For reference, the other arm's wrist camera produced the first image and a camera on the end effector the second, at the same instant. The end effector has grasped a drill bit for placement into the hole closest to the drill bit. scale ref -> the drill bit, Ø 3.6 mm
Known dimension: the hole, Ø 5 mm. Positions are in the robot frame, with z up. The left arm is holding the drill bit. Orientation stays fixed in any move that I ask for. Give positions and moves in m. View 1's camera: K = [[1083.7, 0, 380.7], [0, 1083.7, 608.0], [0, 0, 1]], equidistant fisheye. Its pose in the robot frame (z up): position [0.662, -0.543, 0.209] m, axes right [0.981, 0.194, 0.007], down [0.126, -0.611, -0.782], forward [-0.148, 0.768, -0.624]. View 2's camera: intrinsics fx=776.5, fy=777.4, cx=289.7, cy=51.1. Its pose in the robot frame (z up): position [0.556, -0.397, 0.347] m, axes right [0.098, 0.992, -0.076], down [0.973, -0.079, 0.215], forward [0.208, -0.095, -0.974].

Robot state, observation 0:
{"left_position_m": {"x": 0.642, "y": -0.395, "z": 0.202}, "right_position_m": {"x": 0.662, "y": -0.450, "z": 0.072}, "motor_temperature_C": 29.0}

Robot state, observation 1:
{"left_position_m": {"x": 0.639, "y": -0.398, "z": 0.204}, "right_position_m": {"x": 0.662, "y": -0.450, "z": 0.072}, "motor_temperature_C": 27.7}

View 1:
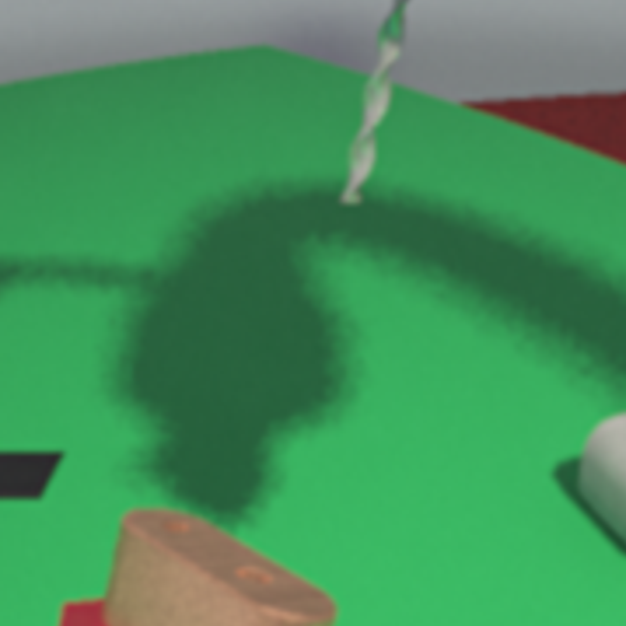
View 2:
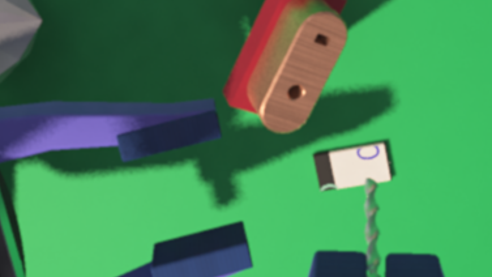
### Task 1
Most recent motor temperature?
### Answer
27.7 C
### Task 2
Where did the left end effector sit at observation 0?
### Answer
{"x": 0.642, "y": -0.395, "z": 0.202}
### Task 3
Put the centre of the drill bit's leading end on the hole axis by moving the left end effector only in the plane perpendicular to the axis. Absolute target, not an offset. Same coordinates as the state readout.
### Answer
{"x": 0.641, "y": -0.400, "z": 0.204}
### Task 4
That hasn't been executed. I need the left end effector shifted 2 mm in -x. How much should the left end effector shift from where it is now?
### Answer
{"x": -0.002, "y": 0.000, "z": 0.000}
